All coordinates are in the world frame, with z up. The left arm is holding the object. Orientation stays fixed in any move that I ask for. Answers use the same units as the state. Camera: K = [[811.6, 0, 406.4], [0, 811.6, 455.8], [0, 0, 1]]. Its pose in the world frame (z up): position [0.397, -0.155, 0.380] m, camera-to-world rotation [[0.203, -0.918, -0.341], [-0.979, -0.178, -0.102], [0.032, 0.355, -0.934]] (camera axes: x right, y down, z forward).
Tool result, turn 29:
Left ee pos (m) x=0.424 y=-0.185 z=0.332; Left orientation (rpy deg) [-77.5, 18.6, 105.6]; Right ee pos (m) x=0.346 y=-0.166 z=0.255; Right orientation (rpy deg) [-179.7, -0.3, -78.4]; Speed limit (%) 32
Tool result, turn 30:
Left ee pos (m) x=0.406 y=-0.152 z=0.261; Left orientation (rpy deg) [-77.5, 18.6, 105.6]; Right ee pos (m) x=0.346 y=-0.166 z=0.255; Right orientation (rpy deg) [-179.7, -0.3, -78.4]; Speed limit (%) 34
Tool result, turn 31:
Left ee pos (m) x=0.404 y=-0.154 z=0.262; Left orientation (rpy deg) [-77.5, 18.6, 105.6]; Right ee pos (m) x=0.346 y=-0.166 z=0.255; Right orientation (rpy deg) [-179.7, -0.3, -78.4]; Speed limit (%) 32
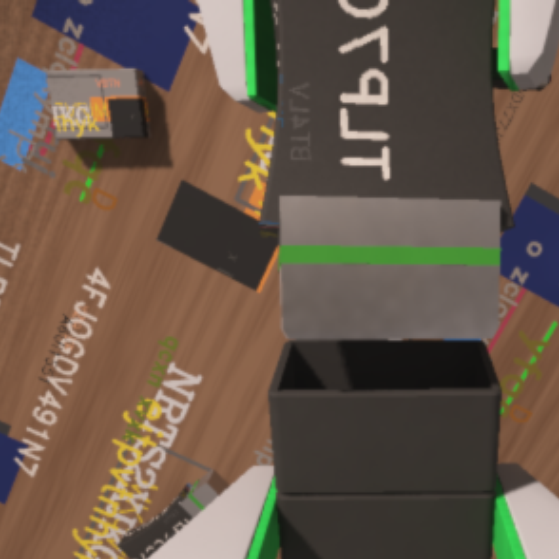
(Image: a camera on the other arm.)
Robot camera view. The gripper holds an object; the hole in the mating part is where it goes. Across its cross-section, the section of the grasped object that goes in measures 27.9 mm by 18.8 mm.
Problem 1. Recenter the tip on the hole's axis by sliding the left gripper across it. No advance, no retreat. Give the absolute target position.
x=0.405 y=-0.154 z=0.256

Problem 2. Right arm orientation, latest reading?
[-179.7, -0.3, -78.4]

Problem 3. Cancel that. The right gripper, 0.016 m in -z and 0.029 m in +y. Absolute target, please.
x=0.346 y=-0.137 z=0.239
